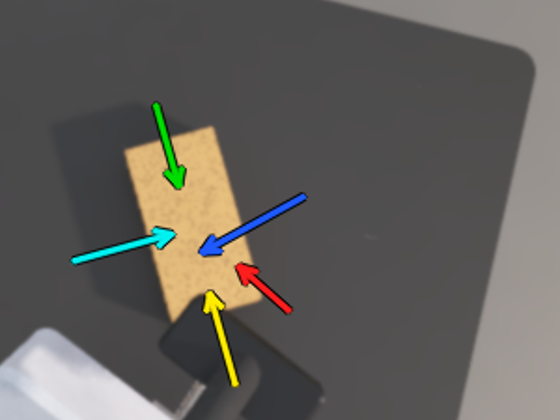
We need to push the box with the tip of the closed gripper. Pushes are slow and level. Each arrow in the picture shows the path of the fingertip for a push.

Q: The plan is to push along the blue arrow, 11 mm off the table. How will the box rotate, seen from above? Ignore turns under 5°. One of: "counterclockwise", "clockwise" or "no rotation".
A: clockwise
